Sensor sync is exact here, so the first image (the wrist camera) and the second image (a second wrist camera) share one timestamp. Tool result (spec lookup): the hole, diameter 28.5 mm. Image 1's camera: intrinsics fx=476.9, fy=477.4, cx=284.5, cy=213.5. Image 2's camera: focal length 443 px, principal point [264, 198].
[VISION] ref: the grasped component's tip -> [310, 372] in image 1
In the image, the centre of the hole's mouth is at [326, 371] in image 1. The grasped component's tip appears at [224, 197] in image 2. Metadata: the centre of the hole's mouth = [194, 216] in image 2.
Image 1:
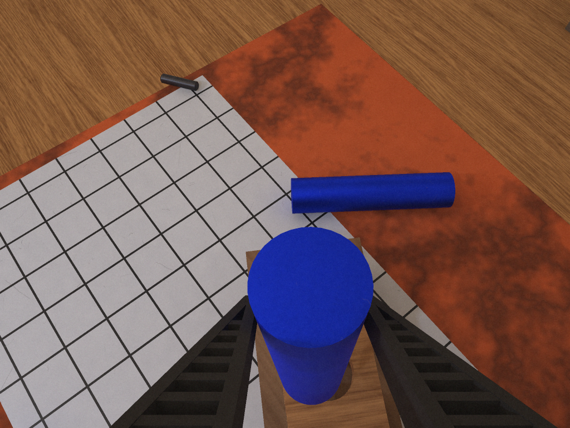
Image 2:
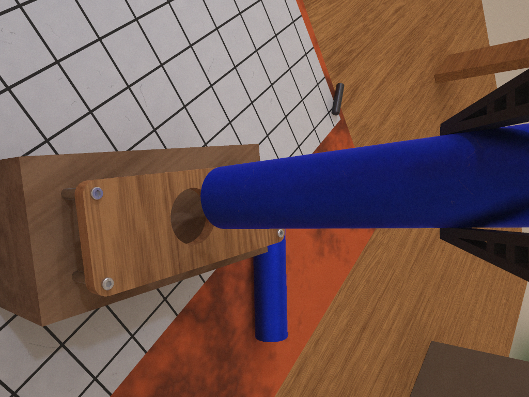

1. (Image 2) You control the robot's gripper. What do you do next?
Swing the grasped component's rear end 3° toward the bottom of the picture, pivoting on its tip. Shift the grasped component 9.1 mm toward the bottom of the picture and 4.3 mm further from the camera. Then guide it straight in.
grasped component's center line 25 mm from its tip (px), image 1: [310, 362]
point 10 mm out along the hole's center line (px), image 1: [327, 368]
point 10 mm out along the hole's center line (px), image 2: [207, 217]
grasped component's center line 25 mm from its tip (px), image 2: [266, 194]
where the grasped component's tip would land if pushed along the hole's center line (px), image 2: [187, 197]
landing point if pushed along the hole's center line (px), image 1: [308, 379]
